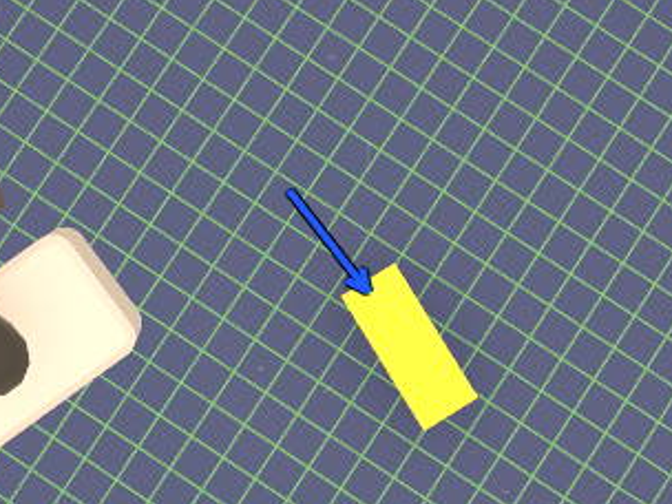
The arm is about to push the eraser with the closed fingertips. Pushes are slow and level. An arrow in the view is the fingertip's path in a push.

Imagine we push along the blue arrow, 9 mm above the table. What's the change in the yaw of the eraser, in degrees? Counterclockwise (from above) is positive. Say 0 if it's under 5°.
0
